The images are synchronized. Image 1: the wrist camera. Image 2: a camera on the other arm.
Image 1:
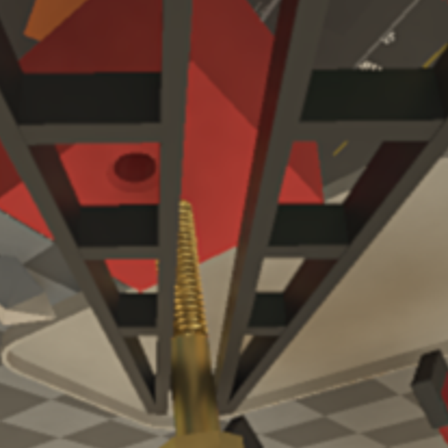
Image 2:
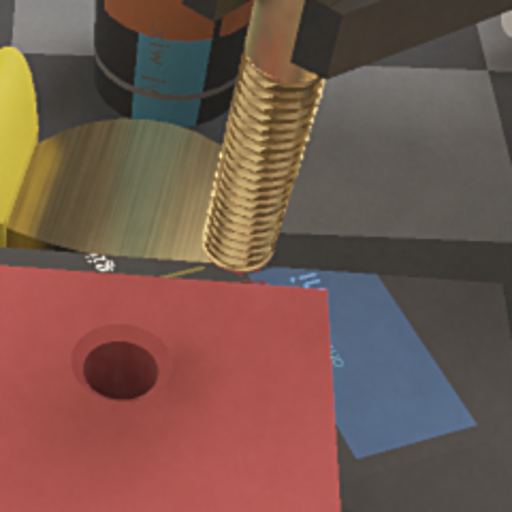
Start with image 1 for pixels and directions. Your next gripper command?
Tilt the held bolt's rear end 3.6 degrees to the left and 3.7 degrees toward the viewer, pivoting on its leading end. Shift the held bolt 6.6 mm to the left and 9.5 mm away from the viewer. Then push it straight in.
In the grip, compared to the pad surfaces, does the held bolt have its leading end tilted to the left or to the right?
left
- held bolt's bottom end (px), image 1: [170, 210]
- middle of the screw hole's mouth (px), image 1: [135, 173]
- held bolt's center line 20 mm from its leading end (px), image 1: [182, 308]
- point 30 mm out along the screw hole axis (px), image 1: [139, 301]
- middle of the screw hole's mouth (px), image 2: [121, 362]
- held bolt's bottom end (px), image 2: [237, 245]
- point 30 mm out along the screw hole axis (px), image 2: [146, 167]
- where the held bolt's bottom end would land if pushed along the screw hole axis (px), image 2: [215, 346]
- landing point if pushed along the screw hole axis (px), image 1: [167, 137]
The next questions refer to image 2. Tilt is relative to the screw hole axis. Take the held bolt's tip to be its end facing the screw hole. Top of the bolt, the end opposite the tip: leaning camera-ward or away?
Camera-ward
